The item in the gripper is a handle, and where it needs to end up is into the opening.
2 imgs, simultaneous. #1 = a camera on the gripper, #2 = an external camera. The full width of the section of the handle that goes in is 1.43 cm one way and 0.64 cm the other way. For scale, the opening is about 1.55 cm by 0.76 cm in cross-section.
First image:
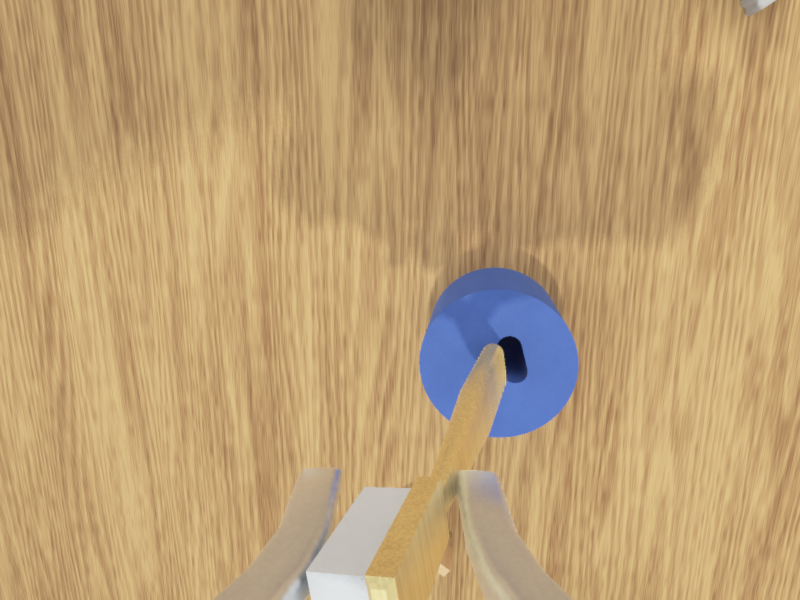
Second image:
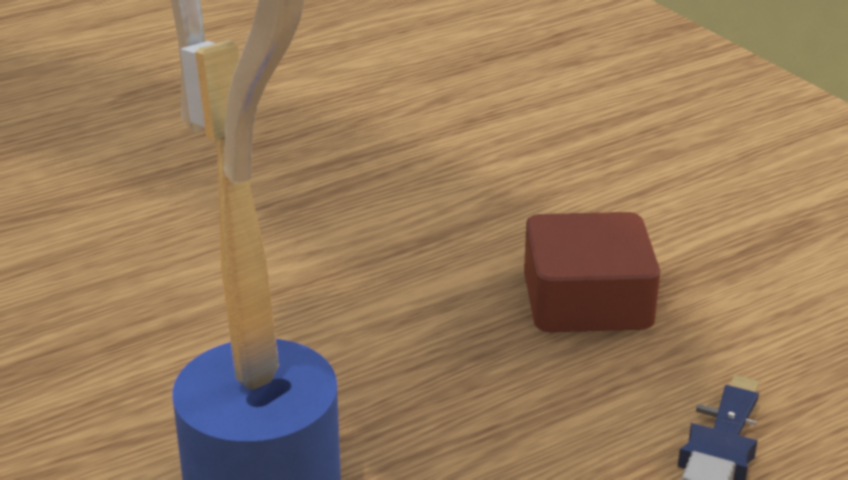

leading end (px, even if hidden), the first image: [496, 362]
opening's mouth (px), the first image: [512, 359]
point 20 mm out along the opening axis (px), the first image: [516, 385]
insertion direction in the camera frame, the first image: [0.15, -0.23, 0.96]
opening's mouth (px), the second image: [268, 392]
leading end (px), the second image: [258, 383]
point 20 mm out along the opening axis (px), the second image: [264, 338]
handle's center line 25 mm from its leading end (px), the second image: [249, 308]
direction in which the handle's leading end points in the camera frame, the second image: [0.06, 0.91, 0.40]
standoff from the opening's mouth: 0.6 mm
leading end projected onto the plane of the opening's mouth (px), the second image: [258, 384]
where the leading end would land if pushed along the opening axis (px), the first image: [496, 361]

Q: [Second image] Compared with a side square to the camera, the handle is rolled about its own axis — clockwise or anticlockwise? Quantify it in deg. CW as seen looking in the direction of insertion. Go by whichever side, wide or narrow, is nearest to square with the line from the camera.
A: anticlockwise, 32°

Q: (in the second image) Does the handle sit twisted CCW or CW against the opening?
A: It sits twisted 6° CW.

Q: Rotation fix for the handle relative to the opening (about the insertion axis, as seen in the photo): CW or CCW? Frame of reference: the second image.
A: CCW

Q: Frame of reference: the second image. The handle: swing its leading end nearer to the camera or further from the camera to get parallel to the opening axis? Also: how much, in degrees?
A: further, 9°

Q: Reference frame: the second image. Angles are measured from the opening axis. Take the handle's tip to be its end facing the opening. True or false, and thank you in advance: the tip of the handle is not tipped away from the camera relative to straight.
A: True

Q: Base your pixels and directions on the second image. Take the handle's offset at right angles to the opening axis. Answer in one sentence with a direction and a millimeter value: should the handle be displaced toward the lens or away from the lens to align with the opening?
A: It should be displaced 4.0 mm toward the lens.

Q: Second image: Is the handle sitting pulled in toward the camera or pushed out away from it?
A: Pushed out away from the camera, 4.0 mm.

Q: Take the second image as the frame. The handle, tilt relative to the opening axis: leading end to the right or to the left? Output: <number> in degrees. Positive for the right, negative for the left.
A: +2

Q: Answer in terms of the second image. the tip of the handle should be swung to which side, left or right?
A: left

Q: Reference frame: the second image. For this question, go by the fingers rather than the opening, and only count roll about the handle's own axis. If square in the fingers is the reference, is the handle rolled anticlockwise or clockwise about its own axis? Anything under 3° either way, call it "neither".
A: anticlockwise

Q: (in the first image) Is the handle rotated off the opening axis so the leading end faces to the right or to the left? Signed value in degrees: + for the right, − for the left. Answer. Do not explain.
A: +9

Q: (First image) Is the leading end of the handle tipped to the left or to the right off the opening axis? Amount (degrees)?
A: right, 9°
